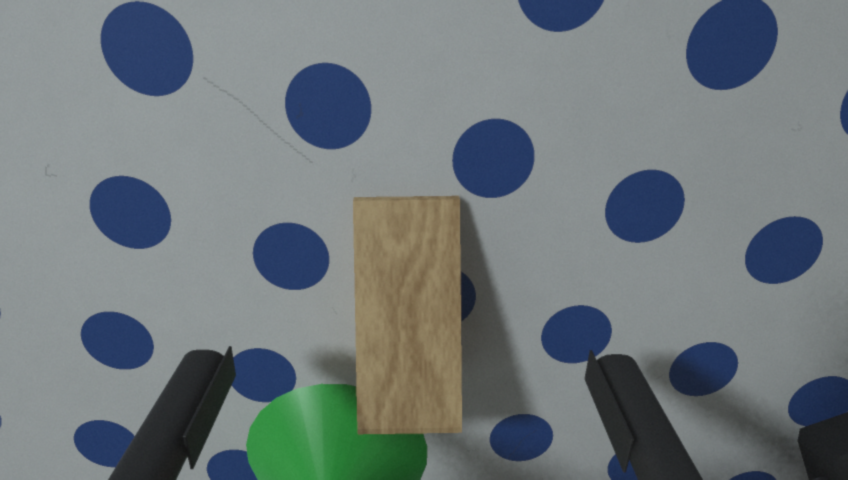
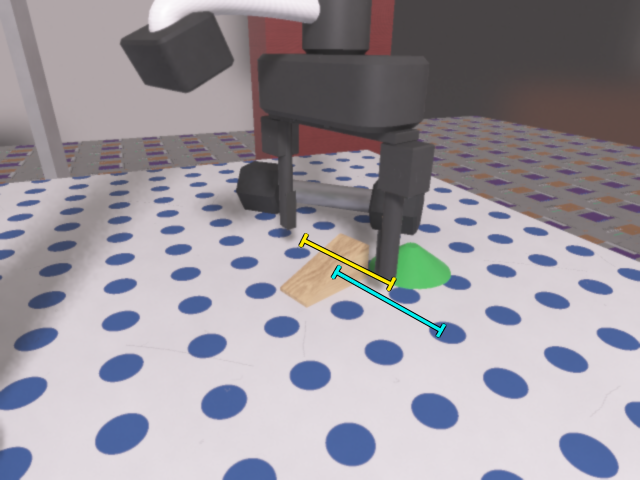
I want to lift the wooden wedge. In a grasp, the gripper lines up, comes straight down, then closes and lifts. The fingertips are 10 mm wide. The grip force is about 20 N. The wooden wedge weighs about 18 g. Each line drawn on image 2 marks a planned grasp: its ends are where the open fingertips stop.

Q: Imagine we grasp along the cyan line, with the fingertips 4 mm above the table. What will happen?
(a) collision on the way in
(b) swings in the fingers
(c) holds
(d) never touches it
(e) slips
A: a

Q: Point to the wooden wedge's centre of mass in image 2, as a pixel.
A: (333, 269)
